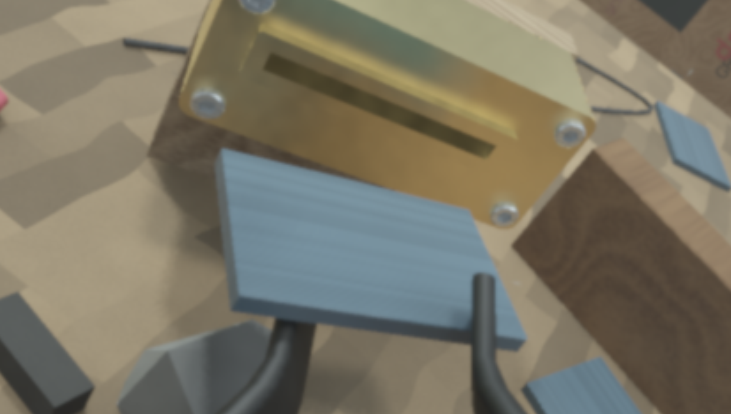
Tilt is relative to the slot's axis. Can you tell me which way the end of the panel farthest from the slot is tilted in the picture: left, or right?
Right
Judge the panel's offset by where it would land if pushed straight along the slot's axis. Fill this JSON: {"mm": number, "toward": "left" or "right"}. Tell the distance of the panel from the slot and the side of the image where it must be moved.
{"mm": 6.8, "toward": "right"}
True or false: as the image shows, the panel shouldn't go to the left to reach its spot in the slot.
True
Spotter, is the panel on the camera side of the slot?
No
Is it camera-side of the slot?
No.
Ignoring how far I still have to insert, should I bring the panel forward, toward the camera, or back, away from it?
I should bring it forward.
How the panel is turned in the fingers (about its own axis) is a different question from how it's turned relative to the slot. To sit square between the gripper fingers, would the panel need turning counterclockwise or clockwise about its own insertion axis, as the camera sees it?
Counterclockwise
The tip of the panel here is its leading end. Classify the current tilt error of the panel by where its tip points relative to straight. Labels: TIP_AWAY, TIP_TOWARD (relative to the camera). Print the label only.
TIP_AWAY
